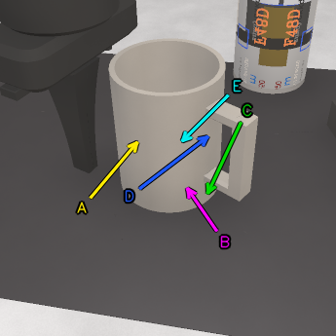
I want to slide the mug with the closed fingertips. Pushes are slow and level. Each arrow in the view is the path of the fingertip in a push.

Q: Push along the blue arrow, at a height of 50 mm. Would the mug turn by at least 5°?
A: Yes.

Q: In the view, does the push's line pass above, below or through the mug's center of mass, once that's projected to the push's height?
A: Below it

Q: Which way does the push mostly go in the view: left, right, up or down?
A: right
